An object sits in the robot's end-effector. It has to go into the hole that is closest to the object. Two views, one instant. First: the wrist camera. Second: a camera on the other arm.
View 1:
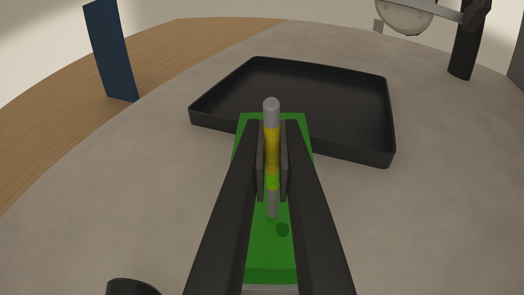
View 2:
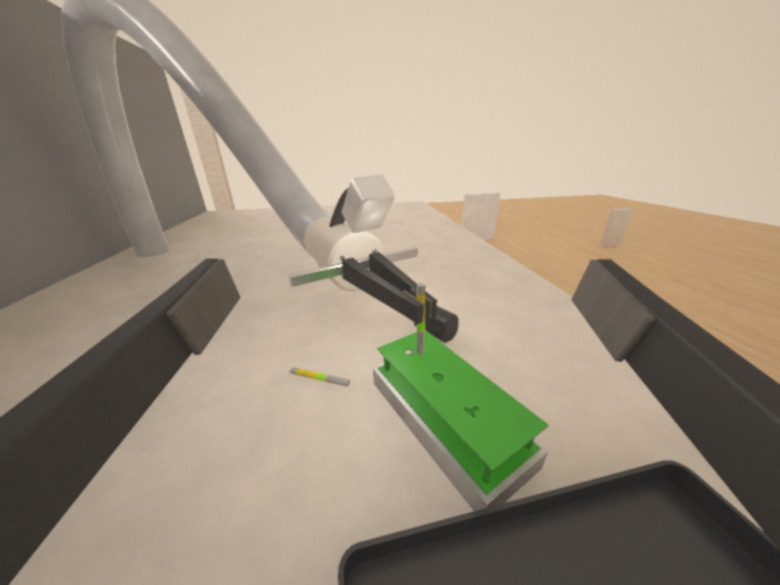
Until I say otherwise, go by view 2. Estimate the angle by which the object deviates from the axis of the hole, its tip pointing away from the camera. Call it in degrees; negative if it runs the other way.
-2.6
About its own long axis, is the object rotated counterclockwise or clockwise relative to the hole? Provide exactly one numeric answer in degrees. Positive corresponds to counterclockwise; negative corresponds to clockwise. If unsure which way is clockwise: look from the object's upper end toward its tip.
0.0
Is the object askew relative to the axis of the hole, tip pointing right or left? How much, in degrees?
right, 0.9°
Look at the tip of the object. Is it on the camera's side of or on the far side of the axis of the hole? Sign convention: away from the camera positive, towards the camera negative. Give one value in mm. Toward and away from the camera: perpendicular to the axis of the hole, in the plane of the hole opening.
-3.4
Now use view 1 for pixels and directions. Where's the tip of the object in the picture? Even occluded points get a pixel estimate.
(272, 212)
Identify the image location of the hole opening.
(282, 229)
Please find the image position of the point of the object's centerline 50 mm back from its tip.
(271, 122)
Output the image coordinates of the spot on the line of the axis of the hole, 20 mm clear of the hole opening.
(284, 202)
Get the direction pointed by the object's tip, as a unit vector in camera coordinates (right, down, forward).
[0.04, 0.74, 0.67]
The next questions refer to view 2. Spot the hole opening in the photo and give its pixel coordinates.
(409, 351)
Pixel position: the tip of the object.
(420, 352)
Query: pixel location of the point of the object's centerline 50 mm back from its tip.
(421, 293)
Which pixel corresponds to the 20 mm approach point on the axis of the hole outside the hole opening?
(409, 330)
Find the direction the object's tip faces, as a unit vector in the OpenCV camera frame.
[0.03, 0.91, 0.41]
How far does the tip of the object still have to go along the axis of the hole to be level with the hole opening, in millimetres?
2.3 mm
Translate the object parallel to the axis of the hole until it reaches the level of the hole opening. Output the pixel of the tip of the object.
(420, 355)
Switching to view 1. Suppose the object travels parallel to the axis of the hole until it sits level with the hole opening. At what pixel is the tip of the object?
(272, 215)
